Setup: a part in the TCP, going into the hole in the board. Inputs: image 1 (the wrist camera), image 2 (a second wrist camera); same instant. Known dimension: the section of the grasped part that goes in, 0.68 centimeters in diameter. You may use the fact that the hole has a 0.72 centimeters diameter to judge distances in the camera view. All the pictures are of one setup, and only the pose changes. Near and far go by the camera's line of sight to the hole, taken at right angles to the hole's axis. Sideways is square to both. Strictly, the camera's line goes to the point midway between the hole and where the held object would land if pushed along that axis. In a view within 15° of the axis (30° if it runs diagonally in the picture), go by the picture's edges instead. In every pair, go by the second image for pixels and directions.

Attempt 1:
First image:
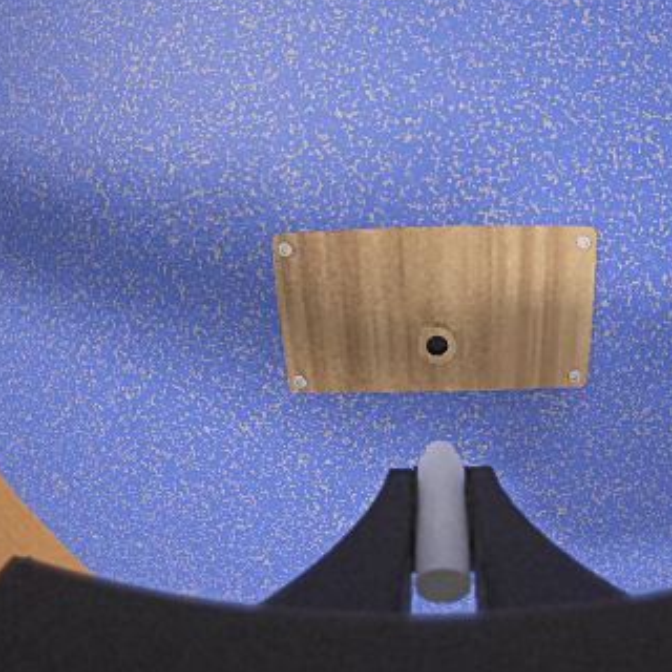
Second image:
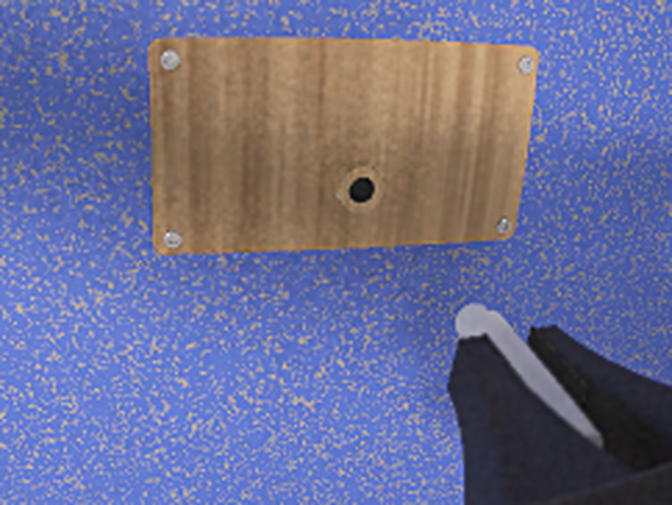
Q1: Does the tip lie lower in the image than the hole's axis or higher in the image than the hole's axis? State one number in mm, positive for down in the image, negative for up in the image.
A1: 0.0
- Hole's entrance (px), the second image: [362, 190]

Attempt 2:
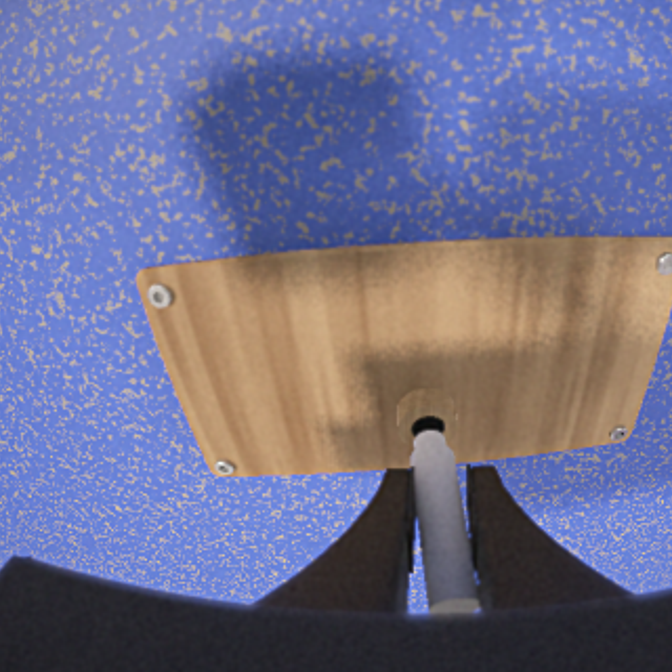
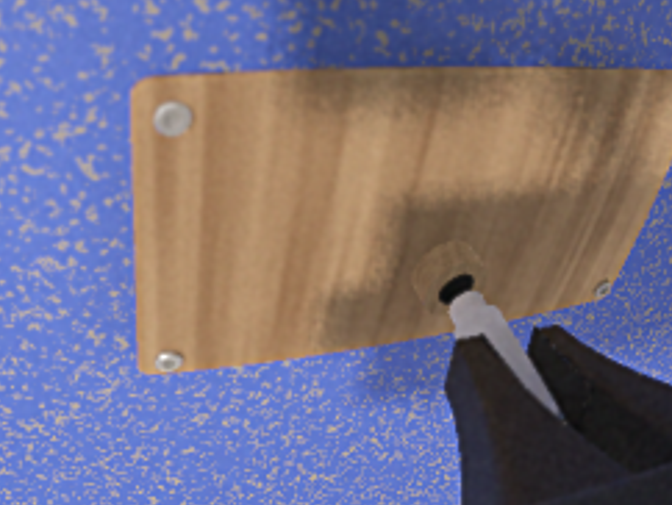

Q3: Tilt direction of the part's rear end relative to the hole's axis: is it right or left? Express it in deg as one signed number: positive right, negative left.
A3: -0.3

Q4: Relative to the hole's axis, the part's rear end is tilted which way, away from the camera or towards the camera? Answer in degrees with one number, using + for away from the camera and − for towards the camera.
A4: 0.1
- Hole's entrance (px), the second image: [456, 289]

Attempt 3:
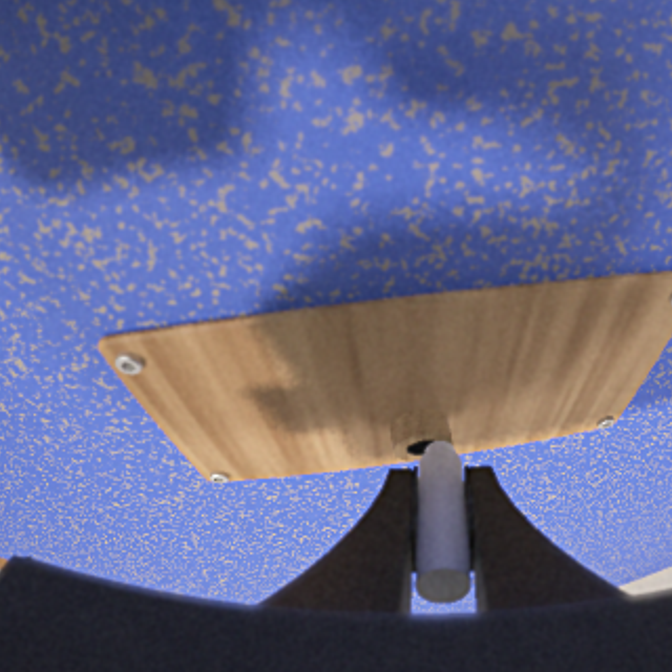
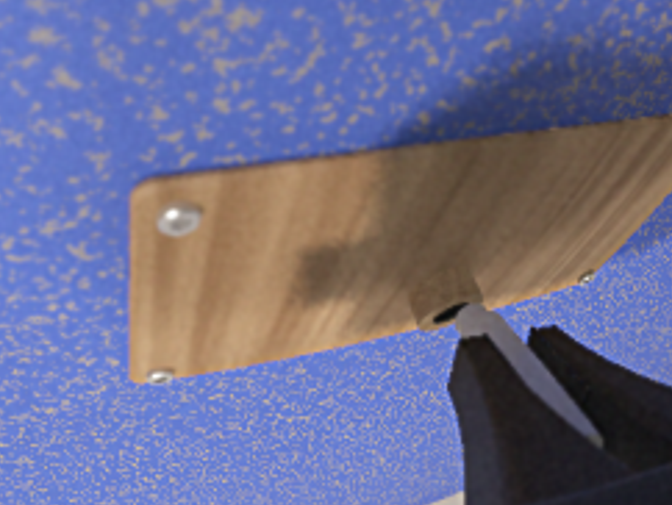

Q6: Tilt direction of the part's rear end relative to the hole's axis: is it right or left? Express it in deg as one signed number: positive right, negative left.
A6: 9.8

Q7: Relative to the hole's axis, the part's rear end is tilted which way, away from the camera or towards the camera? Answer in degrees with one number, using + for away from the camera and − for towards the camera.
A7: -32.7
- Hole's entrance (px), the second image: [451, 313]

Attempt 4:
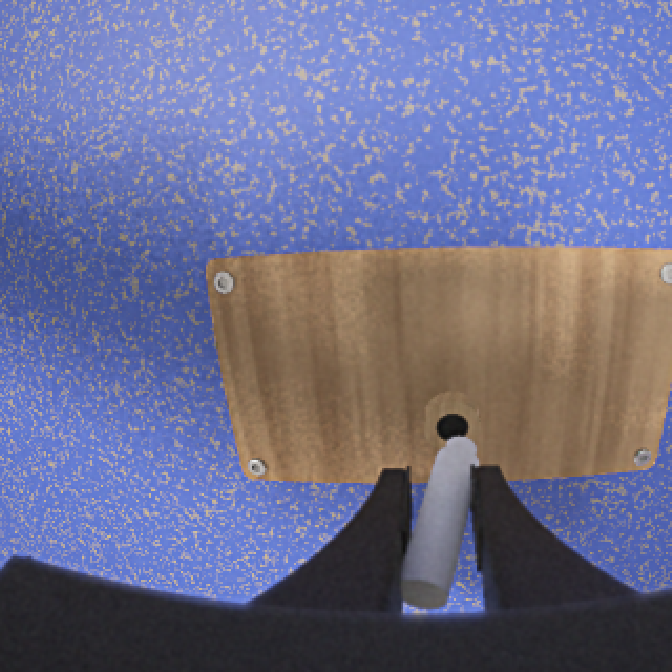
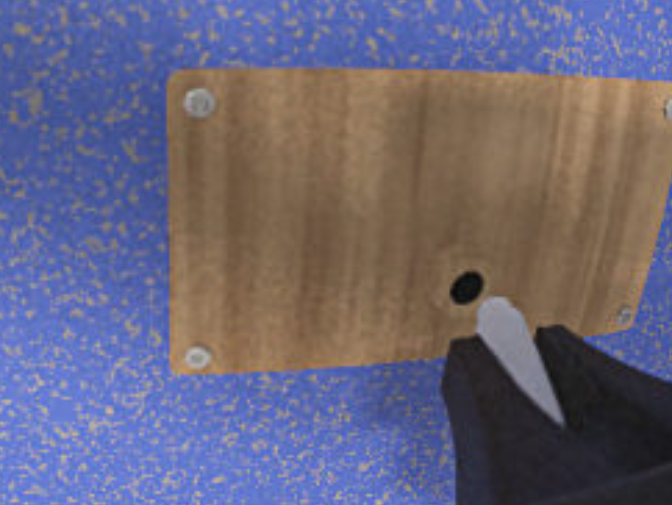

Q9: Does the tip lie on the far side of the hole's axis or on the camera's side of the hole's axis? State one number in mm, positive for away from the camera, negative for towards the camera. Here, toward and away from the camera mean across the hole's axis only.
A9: 1.2

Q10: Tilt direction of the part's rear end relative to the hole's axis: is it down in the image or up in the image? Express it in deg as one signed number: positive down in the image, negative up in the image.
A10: 12.6

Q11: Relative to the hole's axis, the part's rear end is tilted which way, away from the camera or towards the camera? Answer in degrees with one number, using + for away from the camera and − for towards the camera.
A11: -4.4
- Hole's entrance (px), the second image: [467, 288]

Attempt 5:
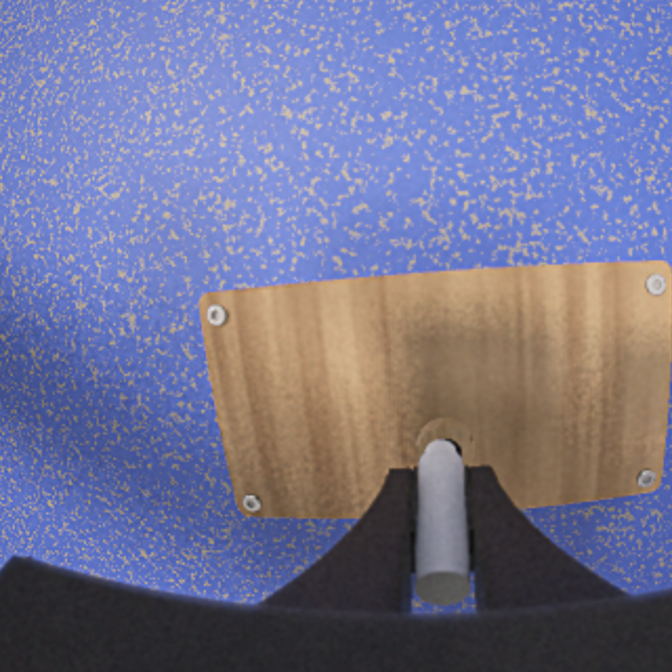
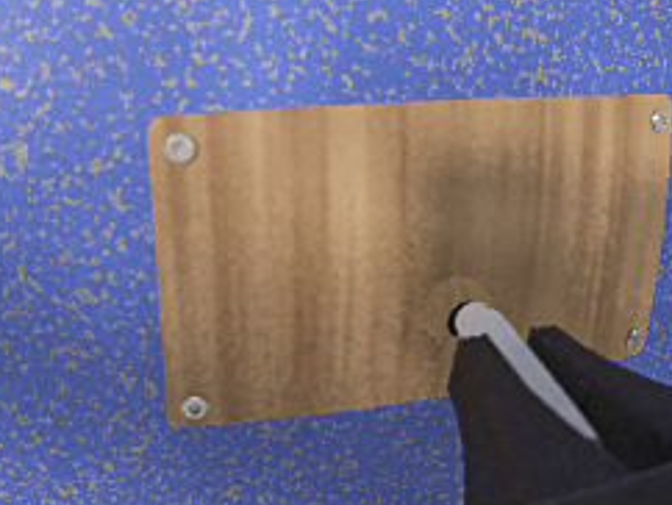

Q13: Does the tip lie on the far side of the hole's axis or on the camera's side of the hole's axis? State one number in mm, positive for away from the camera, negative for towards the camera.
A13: -2.4

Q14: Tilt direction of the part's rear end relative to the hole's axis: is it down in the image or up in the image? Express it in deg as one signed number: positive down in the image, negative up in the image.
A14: 6.7

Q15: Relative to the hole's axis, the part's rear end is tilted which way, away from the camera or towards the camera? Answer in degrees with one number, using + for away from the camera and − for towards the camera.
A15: 5.9
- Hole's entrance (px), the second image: [465, 319]

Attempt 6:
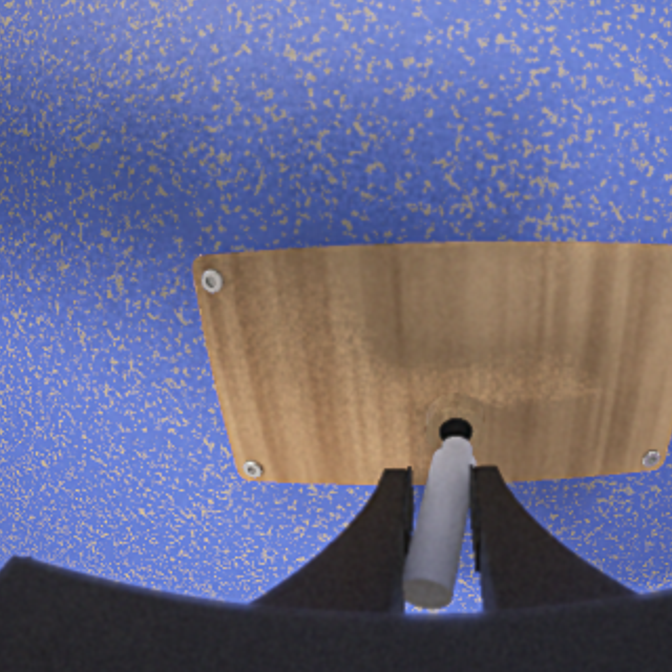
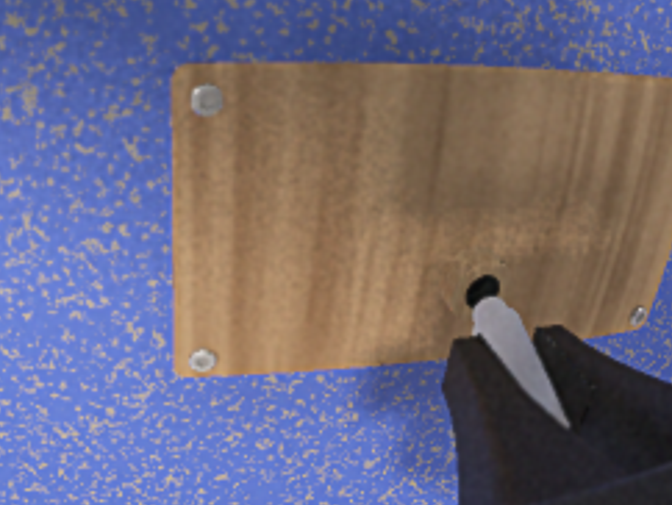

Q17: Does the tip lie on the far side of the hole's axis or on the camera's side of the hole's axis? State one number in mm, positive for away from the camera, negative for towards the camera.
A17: 1.4

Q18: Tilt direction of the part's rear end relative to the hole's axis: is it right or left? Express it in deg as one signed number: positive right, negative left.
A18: -8.1
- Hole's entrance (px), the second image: [482, 292]
